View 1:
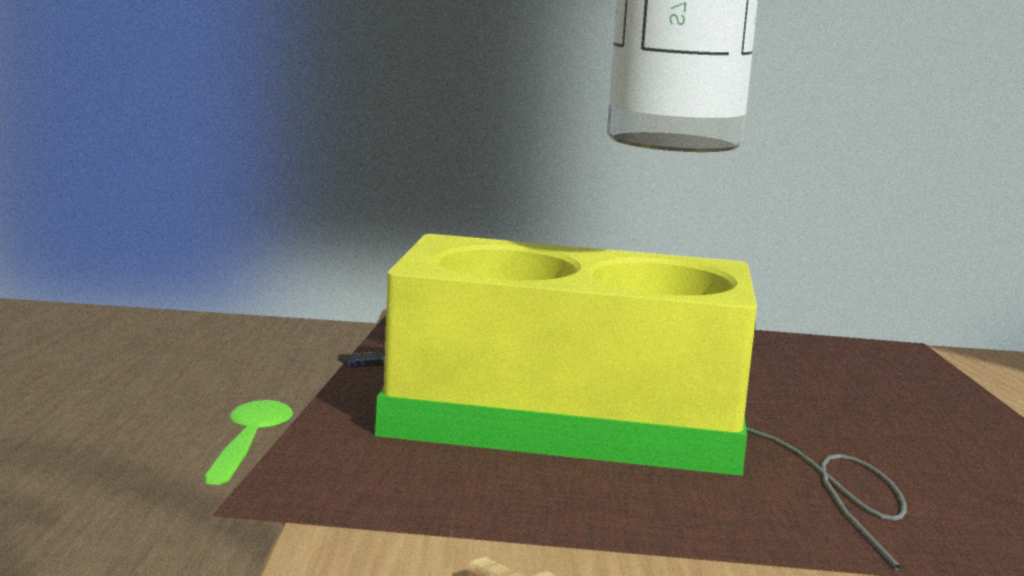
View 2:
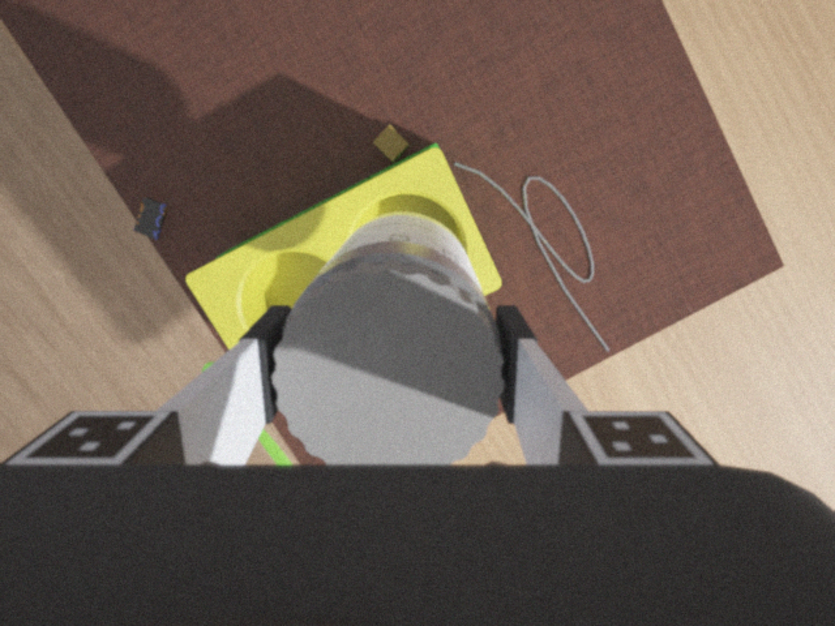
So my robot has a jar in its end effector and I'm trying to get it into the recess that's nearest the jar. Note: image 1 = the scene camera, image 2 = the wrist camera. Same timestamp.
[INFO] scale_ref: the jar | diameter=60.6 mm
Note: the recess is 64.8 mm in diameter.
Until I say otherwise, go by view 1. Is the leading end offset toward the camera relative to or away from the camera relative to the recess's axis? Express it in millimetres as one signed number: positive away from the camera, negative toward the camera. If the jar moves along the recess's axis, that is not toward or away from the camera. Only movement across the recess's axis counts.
-1.0
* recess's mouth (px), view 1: x=662, y=275
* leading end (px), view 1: x=673, y=141
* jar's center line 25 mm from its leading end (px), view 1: x=678, y=85
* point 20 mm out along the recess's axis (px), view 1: x=666, y=233
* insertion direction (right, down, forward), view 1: [-0.06, 0.96, 0.26]
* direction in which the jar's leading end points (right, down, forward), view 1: [-0.05, 0.96, 0.26]
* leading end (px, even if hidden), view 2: x=403, y=279
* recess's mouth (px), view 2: x=406, y=252
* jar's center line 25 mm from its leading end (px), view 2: x=401, y=293
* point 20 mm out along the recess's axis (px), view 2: x=405, y=259
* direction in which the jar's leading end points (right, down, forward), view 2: [0.00, -0.30, 0.95]
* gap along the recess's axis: 62.2 mm
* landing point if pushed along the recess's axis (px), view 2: x=406, y=254
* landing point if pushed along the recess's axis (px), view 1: x=661, y=275
